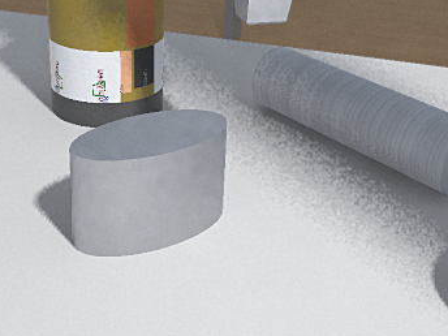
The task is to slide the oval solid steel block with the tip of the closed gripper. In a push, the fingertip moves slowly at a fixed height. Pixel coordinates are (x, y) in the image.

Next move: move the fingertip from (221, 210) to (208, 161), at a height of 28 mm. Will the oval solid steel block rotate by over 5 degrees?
Yes
